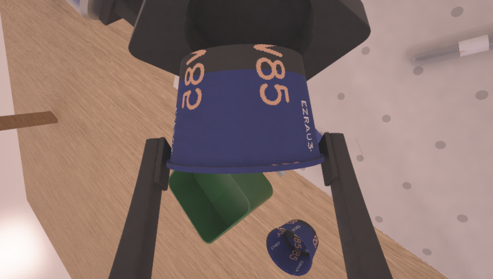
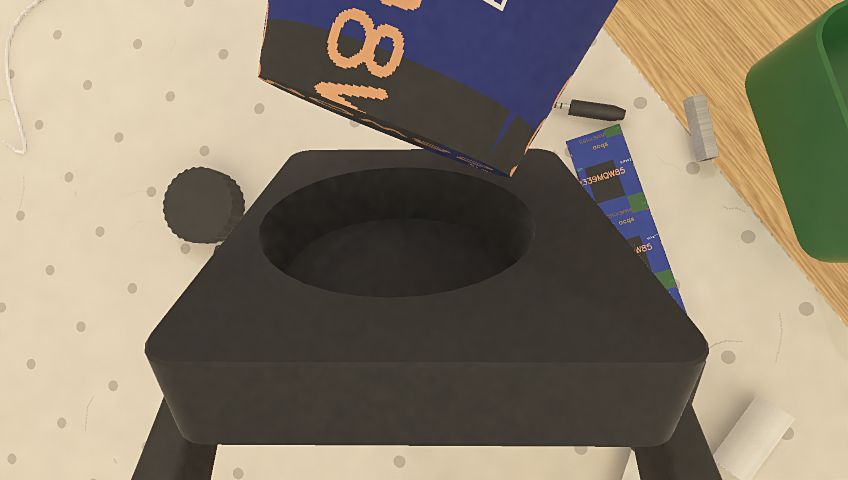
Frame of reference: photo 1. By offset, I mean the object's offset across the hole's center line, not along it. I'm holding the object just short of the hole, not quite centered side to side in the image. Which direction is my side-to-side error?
Leftward.
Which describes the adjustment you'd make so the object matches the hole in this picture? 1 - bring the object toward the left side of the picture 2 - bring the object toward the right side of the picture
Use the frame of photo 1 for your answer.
2
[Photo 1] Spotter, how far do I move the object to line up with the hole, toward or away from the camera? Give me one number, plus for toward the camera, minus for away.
-3 mm
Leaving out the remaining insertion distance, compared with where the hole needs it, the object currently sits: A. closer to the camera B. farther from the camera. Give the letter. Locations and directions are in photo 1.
A
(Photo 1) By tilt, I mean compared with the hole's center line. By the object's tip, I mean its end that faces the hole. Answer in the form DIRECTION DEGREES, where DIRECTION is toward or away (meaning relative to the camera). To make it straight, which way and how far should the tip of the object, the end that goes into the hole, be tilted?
away 29
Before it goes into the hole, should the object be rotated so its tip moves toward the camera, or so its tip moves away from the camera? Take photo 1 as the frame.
It should be rotated so its tip moves away from the camera.
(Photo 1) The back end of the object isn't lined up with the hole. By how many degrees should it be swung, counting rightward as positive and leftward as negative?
-3°
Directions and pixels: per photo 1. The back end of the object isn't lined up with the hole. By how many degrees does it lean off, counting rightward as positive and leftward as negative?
+3°
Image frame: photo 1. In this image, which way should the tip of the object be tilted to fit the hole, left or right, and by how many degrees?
Right, 3 degrees
